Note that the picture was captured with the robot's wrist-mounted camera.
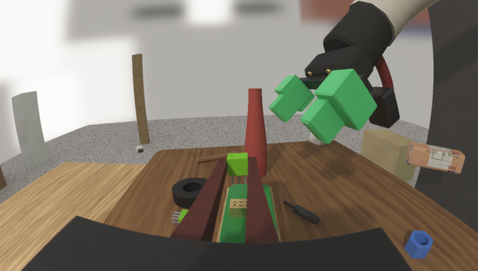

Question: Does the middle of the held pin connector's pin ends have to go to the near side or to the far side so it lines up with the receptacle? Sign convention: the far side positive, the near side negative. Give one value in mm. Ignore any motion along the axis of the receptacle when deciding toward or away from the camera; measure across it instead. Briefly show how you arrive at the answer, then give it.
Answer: Tip at (239, 182), receptacle at (240, 203)
Gap along the axis ≈ 18.6 mm
Pushed straight in, it lands at (240, 199)
Its miss has a component of 3.3 px to the far side
Scale that way ≈ 0.64 px/mm
Offset = 3.3 / 0.64 = 5.2 mm
Final answer: -5.2
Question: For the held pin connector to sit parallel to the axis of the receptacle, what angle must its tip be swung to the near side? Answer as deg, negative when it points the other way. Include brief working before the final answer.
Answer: If it were straight, the held pin connector would be seen about 61° from end-on
It's seen about 59° from end-on
Its top leans 61 - 59 = 2° to the near side, so its tip points to the far side
Final answer: 2
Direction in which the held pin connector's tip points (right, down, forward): [0.06, 0.95, 0.30]
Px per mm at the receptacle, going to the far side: 0.7
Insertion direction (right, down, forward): [0.03, 0.96, 0.27]
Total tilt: 3°
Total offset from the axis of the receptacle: 5.3 mm
